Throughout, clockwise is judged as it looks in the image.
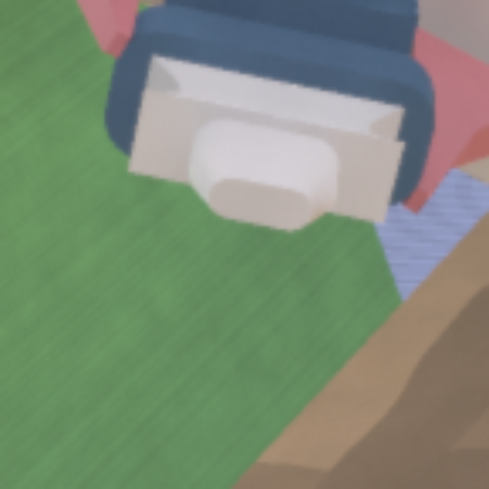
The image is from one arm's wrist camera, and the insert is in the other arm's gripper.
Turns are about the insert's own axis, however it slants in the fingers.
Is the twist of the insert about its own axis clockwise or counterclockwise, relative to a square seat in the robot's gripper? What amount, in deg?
18.0° counterclockwise
